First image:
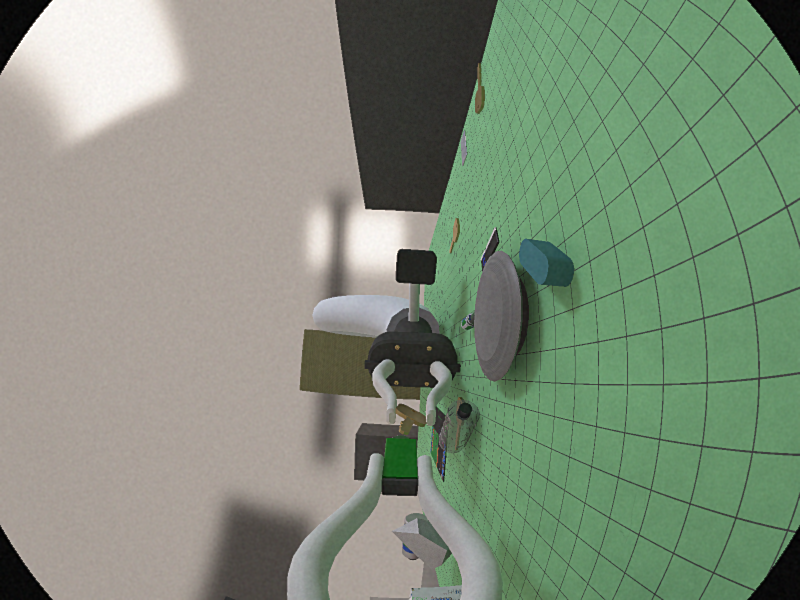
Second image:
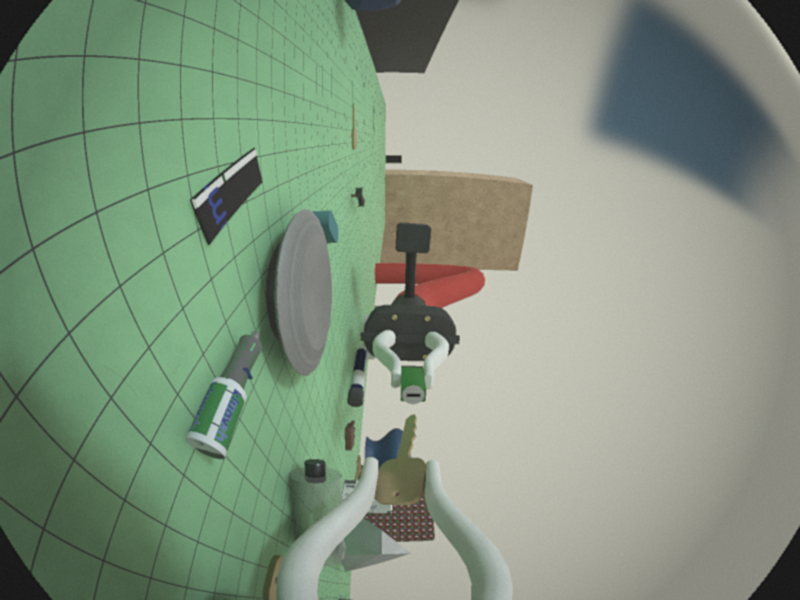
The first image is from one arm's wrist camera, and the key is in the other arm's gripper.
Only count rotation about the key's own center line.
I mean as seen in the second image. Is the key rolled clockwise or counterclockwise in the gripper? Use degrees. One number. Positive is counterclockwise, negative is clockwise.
25.7
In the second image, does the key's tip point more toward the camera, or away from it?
away
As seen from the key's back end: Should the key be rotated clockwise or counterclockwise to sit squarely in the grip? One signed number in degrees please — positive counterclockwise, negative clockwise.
-25.7
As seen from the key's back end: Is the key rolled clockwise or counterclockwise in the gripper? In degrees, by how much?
counterclockwise, 25.7°
